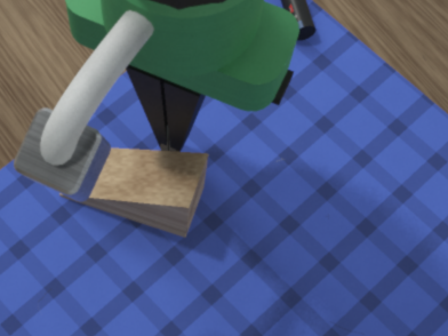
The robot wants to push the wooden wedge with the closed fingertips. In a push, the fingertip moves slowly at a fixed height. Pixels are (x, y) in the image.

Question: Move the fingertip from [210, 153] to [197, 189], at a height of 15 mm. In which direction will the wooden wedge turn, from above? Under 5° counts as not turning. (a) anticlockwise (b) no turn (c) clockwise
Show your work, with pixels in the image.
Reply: In the image, it goes mostly down.
The center of mass is at [150, 187].
The push's line passes right of the center of mass.
Pushing down, right of the center of mass, turns it clockwise.
Answer: c
